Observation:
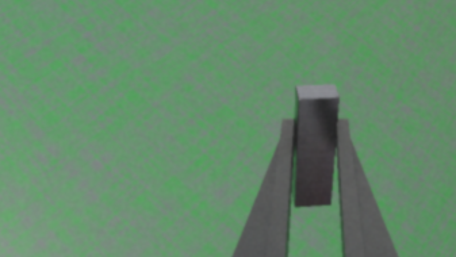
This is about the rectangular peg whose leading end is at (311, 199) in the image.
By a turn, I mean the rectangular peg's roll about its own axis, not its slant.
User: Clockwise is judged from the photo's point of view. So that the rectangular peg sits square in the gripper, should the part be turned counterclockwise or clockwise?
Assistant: Clockwise
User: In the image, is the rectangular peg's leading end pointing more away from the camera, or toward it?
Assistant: Away
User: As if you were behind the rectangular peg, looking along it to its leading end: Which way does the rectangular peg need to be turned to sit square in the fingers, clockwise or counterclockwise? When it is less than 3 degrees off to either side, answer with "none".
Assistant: Clockwise
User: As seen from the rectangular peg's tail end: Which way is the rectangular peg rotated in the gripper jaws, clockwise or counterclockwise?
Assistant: Counterclockwise
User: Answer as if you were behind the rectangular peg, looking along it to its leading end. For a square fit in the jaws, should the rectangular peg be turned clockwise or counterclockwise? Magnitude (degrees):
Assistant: Clockwise, 9 degrees
